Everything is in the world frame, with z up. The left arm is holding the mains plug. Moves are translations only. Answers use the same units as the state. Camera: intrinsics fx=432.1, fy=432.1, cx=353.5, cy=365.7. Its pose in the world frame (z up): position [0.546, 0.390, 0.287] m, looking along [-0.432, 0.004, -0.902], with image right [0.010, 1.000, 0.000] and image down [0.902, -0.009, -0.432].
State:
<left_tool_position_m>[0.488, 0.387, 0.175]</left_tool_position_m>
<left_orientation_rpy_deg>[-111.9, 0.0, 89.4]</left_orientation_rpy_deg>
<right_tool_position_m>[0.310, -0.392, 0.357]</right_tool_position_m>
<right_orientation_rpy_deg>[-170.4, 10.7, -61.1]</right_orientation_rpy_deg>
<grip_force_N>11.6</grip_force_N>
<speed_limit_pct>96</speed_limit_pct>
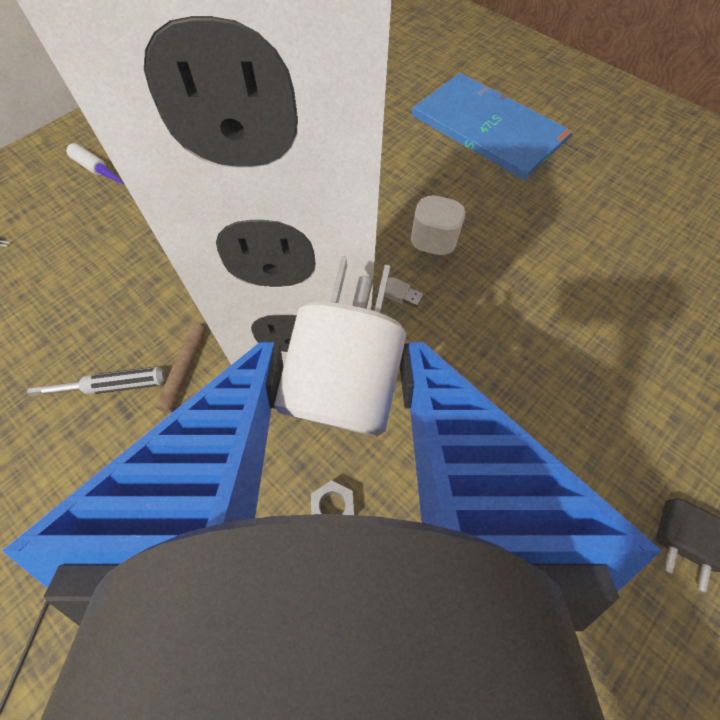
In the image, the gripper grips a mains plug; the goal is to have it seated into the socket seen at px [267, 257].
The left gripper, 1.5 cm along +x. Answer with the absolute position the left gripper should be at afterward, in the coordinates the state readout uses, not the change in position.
[0.503, 0.387, 0.175]
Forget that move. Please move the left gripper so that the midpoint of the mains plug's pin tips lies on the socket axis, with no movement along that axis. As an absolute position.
[0.488, 0.356, 0.171]
